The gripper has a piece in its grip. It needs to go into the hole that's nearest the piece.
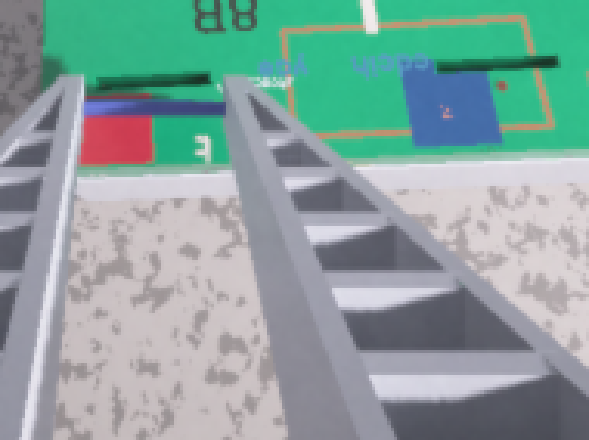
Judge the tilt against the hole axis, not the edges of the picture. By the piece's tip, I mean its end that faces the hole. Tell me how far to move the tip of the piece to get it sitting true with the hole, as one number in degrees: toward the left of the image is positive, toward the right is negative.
-7°
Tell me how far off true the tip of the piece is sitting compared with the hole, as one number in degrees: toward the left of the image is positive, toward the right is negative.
7°
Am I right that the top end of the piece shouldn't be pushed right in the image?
Yes
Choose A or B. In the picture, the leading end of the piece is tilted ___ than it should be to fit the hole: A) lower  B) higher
B
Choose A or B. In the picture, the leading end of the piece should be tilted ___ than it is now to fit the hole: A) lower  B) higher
A
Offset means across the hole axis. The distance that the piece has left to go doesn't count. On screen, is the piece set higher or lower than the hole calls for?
lower
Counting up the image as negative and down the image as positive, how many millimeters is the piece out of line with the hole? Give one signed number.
+6 mm
